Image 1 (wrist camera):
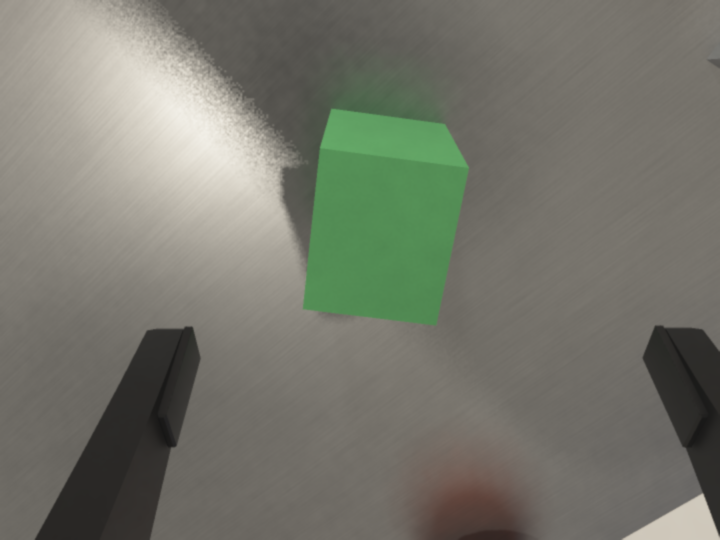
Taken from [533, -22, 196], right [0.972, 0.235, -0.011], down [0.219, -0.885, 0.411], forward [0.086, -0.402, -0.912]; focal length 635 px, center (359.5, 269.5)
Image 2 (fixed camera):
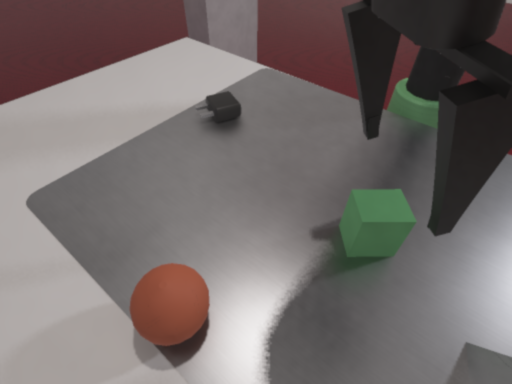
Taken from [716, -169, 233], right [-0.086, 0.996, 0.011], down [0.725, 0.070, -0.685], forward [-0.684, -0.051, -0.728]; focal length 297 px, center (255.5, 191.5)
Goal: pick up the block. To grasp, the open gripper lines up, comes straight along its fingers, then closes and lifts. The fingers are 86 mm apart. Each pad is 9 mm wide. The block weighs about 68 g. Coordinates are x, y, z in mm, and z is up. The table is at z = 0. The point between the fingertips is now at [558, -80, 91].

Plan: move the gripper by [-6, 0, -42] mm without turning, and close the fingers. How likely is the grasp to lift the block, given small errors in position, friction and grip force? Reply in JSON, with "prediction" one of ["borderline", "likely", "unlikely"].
{"prediction": "borderline"}

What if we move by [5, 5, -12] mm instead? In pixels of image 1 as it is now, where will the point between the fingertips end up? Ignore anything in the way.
[449, 295]

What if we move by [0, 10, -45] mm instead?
[418, 215]

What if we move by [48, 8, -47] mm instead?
[593, 260]
